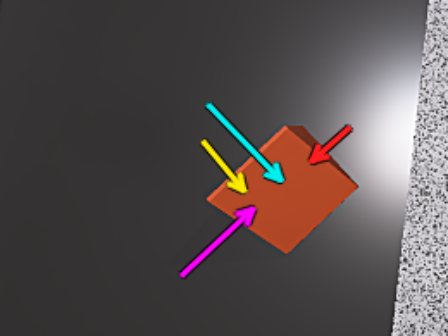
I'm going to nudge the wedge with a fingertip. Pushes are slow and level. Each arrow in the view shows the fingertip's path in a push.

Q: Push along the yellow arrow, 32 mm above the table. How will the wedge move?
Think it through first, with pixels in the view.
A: The push goes from (204, 142) to (243, 190).
In the view, it goes mostly down.
The center of mass is at (281, 182). Projected to the push's height, it's at (272, 184).
The push's line passes left of the center of mass.
Pushing down, left of the center of mass, turns it counterclockwise.
Answer: It slides, and turns counterclockwise by about 20° (seen from above).
